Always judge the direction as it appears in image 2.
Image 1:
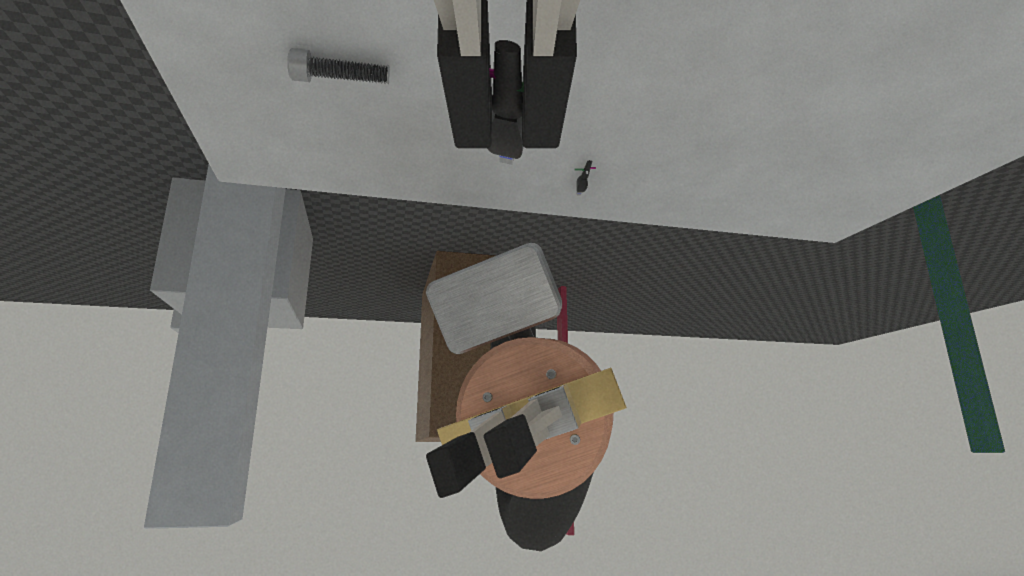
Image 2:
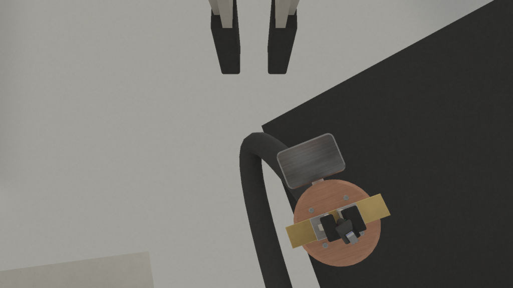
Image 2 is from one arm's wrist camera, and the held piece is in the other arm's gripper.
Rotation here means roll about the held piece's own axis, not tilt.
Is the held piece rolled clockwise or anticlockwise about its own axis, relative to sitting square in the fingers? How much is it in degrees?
anticlockwise, 12°
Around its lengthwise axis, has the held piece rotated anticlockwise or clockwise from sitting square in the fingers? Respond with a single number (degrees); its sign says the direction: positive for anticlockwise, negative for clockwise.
12
